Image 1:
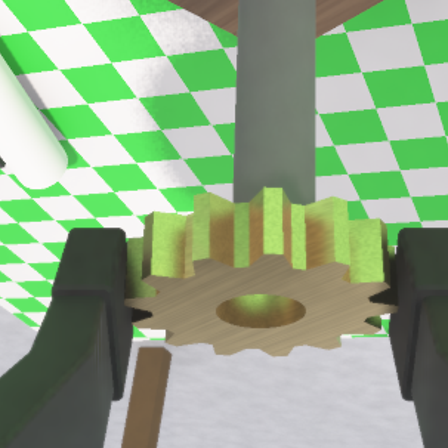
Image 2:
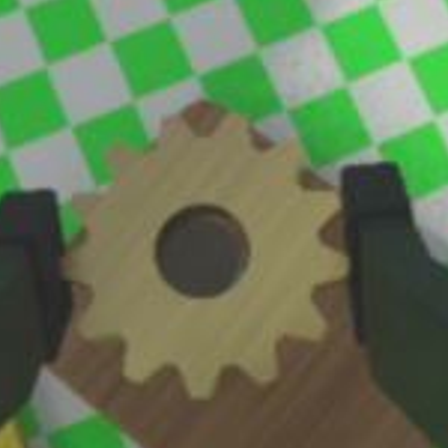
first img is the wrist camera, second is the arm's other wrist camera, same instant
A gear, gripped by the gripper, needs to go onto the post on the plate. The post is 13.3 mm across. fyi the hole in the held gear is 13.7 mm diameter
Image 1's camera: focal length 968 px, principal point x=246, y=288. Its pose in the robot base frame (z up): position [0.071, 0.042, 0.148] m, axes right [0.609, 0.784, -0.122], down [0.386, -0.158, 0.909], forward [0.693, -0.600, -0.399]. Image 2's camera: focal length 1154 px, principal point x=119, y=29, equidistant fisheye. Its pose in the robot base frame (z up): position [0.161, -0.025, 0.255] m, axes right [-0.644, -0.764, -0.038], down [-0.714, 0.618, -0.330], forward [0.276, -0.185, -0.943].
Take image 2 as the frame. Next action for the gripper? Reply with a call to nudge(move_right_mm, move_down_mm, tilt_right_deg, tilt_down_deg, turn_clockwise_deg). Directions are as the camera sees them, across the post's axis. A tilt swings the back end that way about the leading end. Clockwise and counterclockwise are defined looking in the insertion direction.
nudge(-2.1, -1.5, 1, -5, 0)
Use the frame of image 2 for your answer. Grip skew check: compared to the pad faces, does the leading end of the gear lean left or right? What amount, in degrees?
0.0°
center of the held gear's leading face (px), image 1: x=260, y=252
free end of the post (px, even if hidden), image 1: x=273, y=223
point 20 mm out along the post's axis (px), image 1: x=271, y=345
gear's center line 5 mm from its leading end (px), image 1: x=260, y=282
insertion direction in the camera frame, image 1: [0.02, -0.95, 0.32]
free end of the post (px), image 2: x=197, y=259
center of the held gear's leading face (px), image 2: x=208, y=260
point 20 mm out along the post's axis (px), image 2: x=185, y=227
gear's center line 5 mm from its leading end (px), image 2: x=205, y=256
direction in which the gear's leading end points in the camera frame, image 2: [0.16, 0.33, 0.93]
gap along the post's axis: 6 mm
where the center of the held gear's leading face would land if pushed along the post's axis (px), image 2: x=210, y=268
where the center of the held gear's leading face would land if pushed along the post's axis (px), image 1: x=261, y=219
